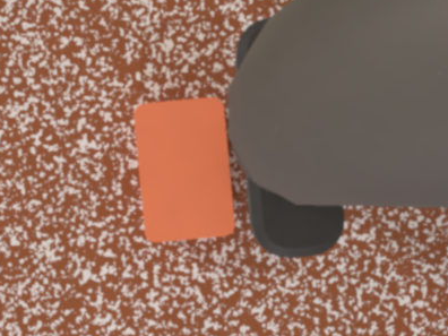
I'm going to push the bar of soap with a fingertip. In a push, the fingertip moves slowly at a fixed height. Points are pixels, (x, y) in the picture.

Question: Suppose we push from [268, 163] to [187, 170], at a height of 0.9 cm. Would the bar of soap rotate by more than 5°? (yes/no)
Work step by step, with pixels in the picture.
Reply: In the picture, it goes mostly left.
The center of mass is at [185, 170].
The push's line passes through the center of mass.
Pushing left, through the center of mass, slides it with almost no turn.
Answer: no
